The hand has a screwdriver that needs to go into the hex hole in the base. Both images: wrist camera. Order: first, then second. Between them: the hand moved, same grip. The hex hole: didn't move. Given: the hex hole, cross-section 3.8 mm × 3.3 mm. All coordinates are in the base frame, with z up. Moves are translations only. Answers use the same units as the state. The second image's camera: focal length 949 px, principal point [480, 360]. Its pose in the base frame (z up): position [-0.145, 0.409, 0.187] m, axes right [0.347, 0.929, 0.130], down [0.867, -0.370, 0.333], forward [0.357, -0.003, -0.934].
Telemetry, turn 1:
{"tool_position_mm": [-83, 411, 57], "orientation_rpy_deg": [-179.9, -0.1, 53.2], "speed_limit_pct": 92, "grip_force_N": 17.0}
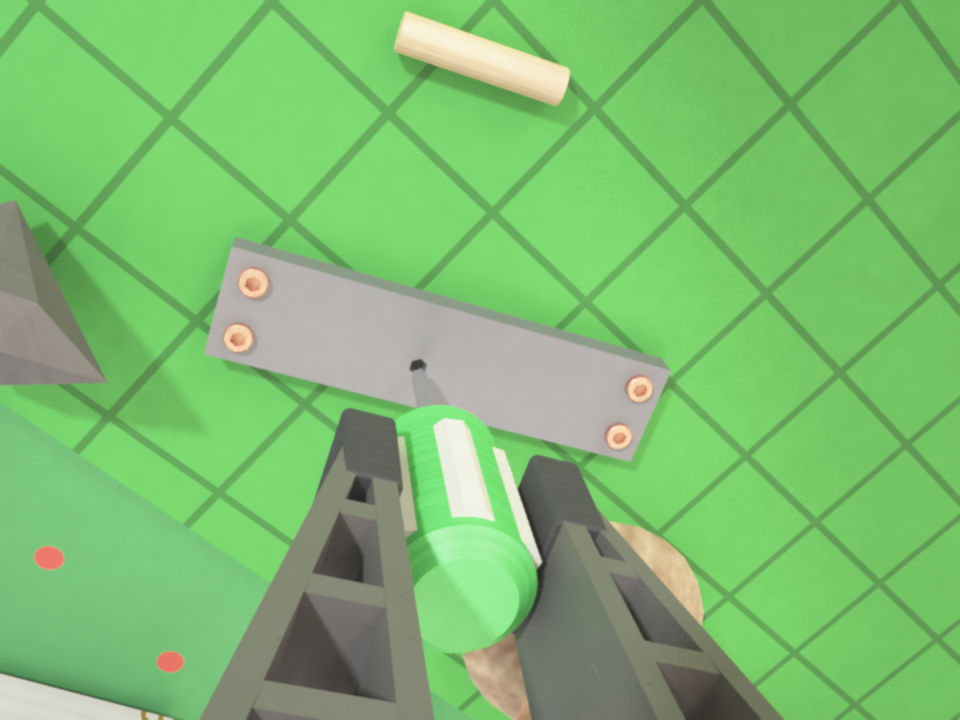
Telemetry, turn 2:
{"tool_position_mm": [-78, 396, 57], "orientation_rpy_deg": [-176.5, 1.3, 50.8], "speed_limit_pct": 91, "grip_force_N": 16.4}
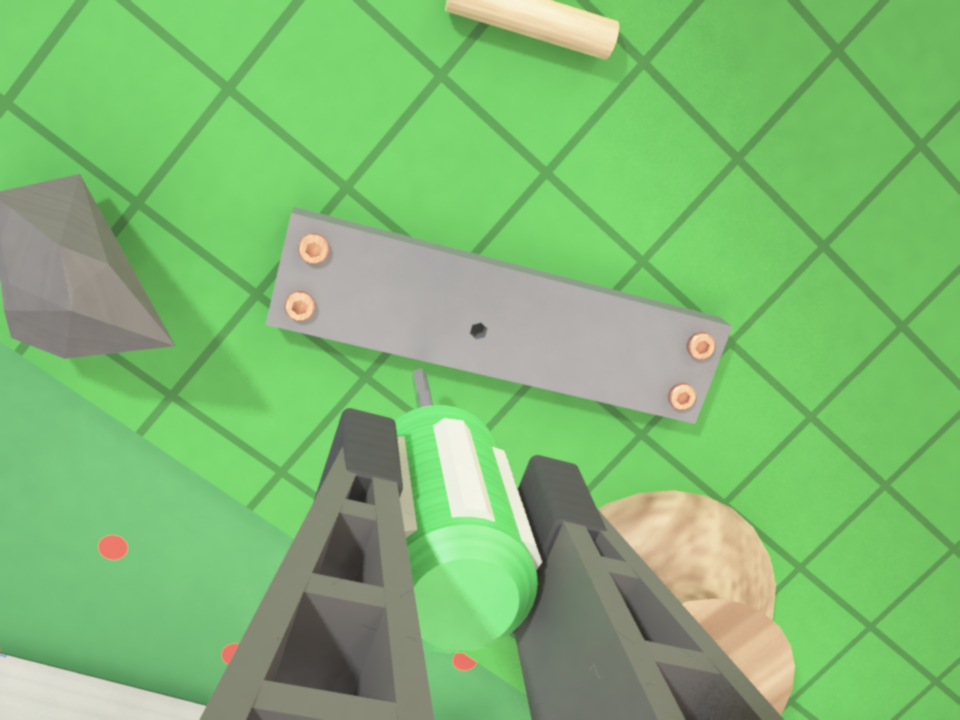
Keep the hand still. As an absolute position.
[-78, 396, 57]

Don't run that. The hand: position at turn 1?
[-83, 411, 57]
